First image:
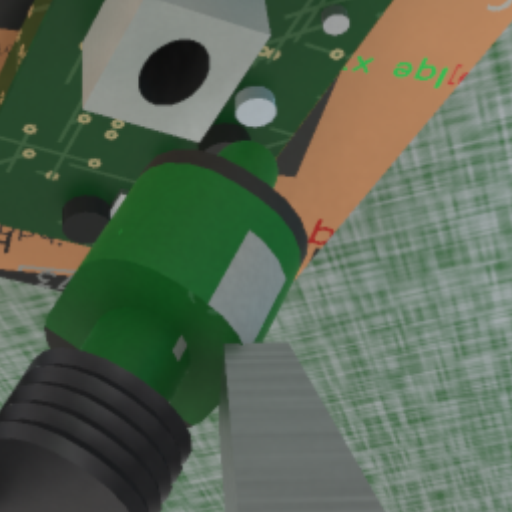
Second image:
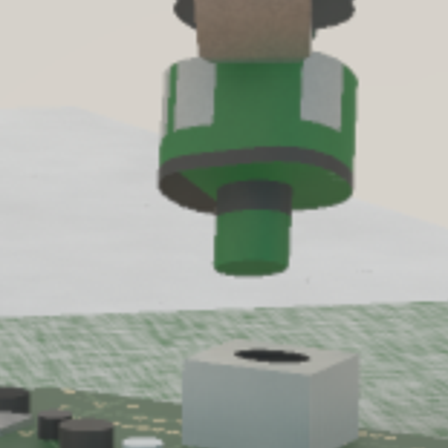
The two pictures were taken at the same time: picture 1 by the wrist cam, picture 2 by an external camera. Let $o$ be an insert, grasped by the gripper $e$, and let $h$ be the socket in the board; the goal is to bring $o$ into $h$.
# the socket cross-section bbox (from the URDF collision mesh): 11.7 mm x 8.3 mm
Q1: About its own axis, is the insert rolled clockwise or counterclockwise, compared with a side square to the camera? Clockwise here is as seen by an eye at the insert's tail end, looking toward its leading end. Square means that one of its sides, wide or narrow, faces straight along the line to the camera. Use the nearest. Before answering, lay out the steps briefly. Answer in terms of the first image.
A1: Across its leading end, its midline runs from [220, 153] to [271, 187]
Square to the camera, that would run from [219, 154] to [272, 185]
So it's rolled about 5° clockwise
Final answer: clockwise

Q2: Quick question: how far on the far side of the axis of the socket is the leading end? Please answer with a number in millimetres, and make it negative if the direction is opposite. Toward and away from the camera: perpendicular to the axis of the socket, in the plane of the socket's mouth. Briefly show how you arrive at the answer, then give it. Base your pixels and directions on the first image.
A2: The first image: leading end at [245, 170], socket at [173, 73]
The second image: leading end at [250, 268], socket at [272, 356]
Let g be the gap along the axis, d the offset away from the first image's camera, and s the offset to the right in the first image
s ≈ 7.3 mm
In the first image it looks 12.0 mm out along the axis: 0.68 g + 0.73 d - 0.03 s = 12.0
In the second image it looks 12.1 mm out along the axis: 0.98 g - 0.01 d - 0.21 s = 12.1
Solving: g = 13.9 mm, d = 3.7 mm
Final answer: 3.7

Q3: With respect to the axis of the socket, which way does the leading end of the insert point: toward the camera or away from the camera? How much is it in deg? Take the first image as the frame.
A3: away, 4°

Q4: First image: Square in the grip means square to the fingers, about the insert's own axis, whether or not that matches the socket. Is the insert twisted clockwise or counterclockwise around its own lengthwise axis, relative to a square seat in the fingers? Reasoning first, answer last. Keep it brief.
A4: Across its leading end, its midline runs from [220, 153] to [271, 187]
Square in the fingers, that would run from [217, 160] to [274, 179]
So it's rolled about 23° clockwise
Final answer: clockwise

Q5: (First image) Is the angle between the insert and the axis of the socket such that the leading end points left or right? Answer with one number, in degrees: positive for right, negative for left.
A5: 28

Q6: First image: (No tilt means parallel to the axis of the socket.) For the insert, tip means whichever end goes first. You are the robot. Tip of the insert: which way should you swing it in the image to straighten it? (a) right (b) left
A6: b
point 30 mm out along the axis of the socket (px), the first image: [189, 265]
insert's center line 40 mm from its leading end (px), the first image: [85, 442]
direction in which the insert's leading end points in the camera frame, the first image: [0.45, -0.62, 0.64]
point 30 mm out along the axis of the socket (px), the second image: [275, 146]
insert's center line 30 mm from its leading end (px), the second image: [261, 65]
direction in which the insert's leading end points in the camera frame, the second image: [-0.04, 0.98, -0.21]
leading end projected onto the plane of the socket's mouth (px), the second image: [249, 367]
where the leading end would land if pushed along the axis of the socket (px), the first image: [234, 88]
